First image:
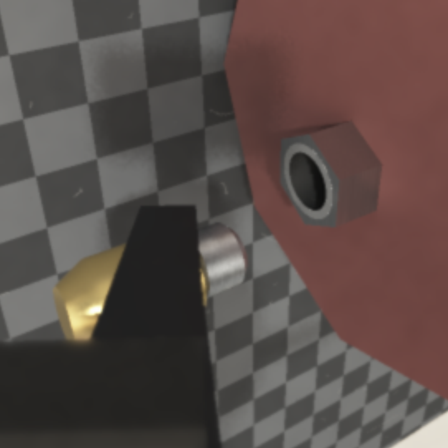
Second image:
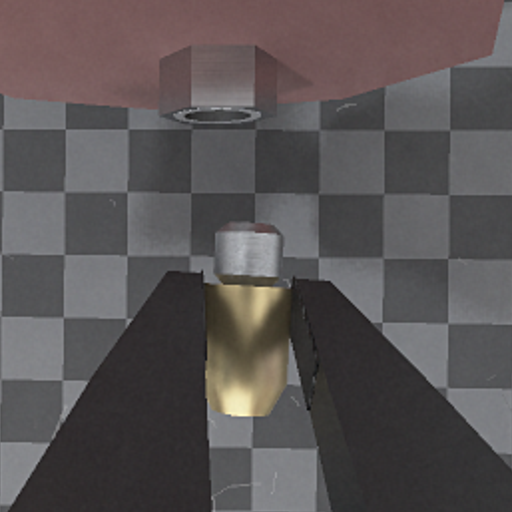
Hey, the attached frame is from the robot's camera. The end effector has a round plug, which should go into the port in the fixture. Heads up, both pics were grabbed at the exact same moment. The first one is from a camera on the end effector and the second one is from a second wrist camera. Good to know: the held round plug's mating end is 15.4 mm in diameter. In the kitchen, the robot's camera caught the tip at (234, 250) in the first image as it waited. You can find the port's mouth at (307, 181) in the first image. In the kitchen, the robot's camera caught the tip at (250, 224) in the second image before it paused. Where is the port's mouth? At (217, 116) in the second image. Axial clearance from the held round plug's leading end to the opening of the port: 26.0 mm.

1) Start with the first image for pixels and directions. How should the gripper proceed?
Swing the round plug's back end 4.0° away from the camera, pivoting on its tip. Move the round plug 9.5 mm up in the image. Then guide it straight in.
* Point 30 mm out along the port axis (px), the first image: (206, 217)
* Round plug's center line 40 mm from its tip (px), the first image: (74, 313)
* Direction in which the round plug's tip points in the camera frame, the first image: [0.86, -0.23, 0.46]
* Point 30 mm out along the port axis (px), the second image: (216, 241)
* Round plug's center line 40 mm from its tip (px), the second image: (240, 400)
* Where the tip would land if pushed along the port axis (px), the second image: (251, 111)
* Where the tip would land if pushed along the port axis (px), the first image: (320, 216)
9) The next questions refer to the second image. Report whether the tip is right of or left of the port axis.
Right
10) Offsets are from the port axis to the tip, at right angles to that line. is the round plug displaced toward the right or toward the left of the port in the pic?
toward the right
